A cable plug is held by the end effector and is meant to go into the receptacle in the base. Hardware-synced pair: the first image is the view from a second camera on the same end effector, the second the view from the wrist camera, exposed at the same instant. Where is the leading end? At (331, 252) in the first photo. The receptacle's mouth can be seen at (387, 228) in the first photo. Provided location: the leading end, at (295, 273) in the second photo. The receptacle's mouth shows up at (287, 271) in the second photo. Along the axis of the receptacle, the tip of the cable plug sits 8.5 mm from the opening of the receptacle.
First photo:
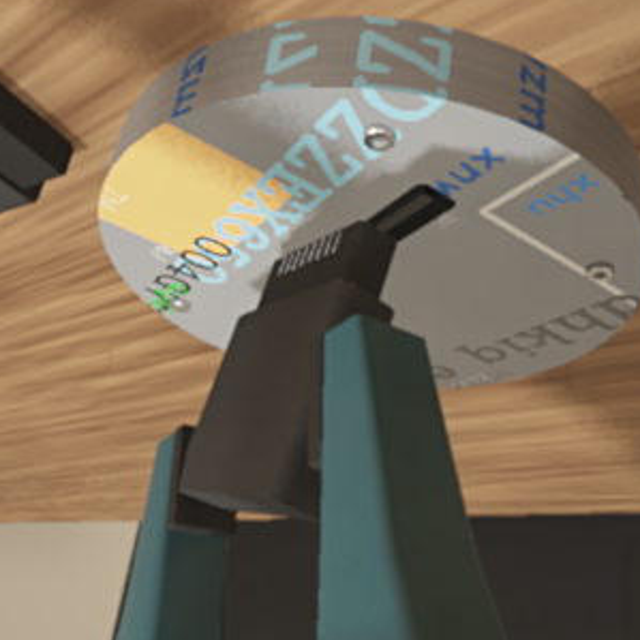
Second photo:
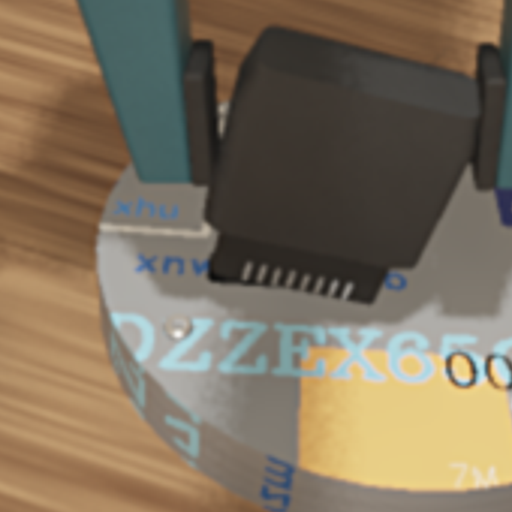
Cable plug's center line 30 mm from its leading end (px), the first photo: (264, 443)
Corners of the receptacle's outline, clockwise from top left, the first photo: (323, 250), (421, 180), (460, 203), (359, 267)
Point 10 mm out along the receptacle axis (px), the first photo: (380, 283)
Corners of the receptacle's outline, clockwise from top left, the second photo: (209, 250), (364, 261), (366, 293), (206, 282)
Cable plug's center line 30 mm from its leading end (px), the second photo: (352, 123)
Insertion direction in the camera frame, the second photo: [-0.14, 0.75, 0.64]
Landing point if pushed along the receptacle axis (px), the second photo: (289, 313)
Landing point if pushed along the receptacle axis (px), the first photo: (338, 205)
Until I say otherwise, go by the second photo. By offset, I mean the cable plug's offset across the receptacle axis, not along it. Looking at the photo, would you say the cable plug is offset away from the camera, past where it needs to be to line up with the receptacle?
No
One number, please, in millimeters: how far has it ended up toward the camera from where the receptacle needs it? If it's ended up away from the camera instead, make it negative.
+8.9 mm
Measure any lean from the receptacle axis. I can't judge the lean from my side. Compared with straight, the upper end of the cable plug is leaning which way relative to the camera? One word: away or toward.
toward
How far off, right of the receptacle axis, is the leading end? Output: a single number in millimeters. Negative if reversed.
1.2
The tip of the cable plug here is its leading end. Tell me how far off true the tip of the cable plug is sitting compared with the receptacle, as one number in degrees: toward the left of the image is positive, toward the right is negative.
9°
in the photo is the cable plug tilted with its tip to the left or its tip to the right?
left
